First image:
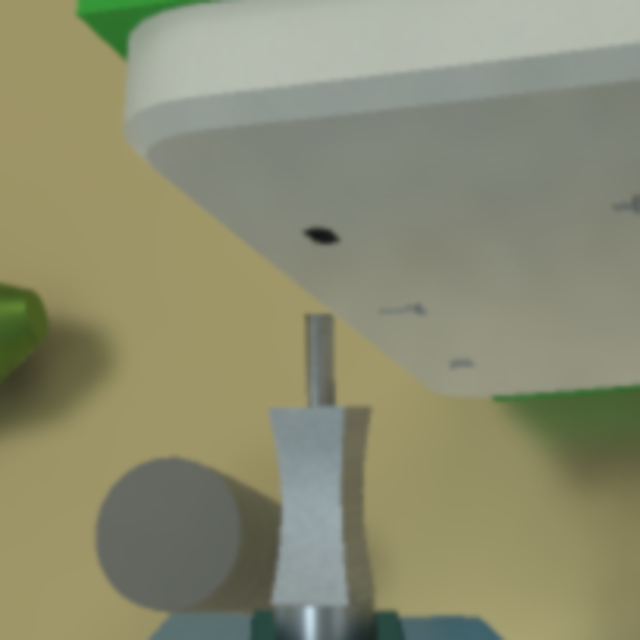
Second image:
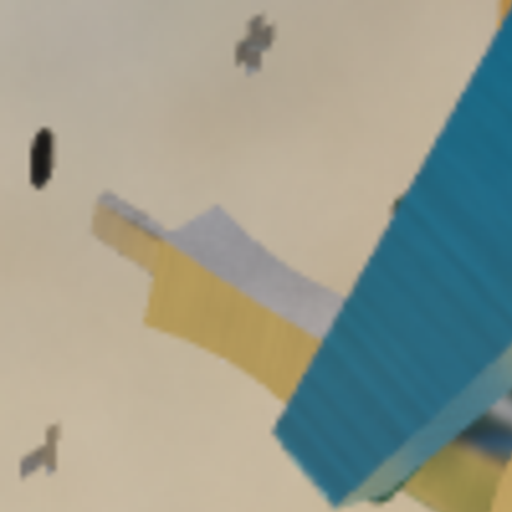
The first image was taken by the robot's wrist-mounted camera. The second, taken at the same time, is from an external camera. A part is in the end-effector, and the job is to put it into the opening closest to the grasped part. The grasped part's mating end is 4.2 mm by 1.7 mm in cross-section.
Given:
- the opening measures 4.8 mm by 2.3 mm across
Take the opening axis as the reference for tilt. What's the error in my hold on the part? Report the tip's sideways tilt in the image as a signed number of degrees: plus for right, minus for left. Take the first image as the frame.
-2°

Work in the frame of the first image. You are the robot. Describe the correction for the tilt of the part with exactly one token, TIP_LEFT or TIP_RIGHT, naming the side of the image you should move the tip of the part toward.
TIP_RIGHT

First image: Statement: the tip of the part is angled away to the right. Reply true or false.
false

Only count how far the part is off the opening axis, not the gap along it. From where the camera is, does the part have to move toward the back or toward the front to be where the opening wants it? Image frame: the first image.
front

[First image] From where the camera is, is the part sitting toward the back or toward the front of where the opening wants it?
back

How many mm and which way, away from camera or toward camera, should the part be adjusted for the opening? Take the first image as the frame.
2 mm toward the camera.

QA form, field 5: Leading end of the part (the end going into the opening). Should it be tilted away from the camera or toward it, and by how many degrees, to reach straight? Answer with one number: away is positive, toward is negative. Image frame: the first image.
10°

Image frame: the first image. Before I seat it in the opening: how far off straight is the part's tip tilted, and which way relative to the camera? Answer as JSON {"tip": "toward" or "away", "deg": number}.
{"tip": "toward", "deg": 10}

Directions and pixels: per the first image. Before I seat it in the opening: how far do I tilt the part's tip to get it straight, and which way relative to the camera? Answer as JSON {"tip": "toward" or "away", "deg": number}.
{"tip": "away", "deg": 10}
